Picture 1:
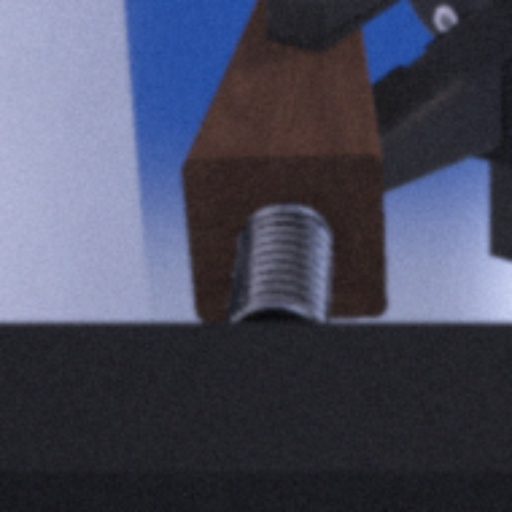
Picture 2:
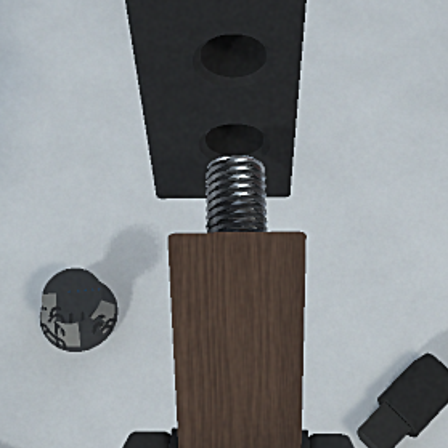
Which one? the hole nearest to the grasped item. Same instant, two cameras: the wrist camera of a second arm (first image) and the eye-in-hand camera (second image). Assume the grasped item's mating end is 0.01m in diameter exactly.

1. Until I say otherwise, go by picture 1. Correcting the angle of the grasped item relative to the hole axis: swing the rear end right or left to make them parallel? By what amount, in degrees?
right, 2 deg

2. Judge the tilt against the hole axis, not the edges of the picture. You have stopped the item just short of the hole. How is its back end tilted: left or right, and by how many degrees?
Left, 2°
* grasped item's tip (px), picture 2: x=235, y=168
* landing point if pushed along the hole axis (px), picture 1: x=263, y=416
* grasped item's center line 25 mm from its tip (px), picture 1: x=291, y=197

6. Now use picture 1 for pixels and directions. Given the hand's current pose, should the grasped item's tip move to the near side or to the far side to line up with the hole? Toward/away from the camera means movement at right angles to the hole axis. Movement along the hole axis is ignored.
far side

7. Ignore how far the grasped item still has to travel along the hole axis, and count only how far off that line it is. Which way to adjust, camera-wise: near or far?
Far.
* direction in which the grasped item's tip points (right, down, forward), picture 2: [-0.03, -0.82, 0.57]
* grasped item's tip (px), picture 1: x=275, y=346

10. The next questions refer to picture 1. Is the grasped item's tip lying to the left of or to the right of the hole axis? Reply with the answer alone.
right

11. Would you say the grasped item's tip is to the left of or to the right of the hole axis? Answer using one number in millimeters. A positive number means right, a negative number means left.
6.5
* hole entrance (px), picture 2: x=234, y=145
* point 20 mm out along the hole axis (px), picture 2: x=235, y=243
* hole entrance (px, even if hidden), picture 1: x=186, y=417
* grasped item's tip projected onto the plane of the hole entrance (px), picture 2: x=235, y=123
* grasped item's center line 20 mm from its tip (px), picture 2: x=237, y=279
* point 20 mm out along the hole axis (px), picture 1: x=219, y=280

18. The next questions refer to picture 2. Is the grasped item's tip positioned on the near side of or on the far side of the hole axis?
near side

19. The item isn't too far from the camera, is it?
No, it isn't.

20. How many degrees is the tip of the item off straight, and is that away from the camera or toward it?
2°, toward the camera

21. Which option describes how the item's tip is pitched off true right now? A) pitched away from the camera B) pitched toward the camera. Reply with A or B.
B
